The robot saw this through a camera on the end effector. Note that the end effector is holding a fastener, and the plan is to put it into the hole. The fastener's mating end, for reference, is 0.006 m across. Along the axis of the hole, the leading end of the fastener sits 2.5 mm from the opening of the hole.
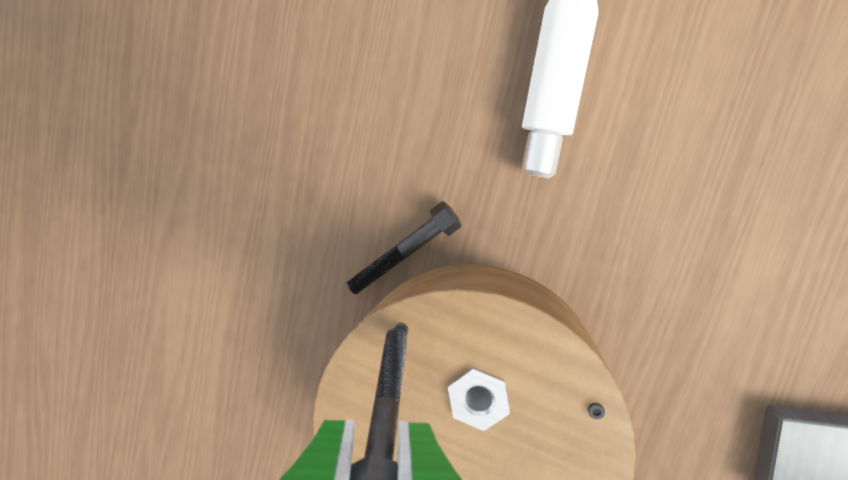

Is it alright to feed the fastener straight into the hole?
No. Swing the fastener's rear end 13° left and 18° to the near side, pivoting on its tip. Shift the fastener 26.5 mm right and 10.0 mm to the far side. Then guide it straight in.
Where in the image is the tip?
(396, 336)
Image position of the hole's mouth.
(478, 400)
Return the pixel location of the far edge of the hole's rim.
(474, 412)
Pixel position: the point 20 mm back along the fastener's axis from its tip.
(388, 394)
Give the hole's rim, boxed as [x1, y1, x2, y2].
[464, 387, 492, 413]
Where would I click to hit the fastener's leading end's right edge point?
(407, 338)
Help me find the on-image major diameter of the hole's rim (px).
28
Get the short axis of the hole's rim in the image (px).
25
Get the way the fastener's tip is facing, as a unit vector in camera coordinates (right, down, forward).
[0.05, -0.49, 0.87]
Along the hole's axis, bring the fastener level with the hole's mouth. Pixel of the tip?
(398, 333)
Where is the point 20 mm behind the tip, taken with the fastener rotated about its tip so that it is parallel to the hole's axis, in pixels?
(375, 367)
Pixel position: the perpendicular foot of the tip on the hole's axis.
(478, 405)
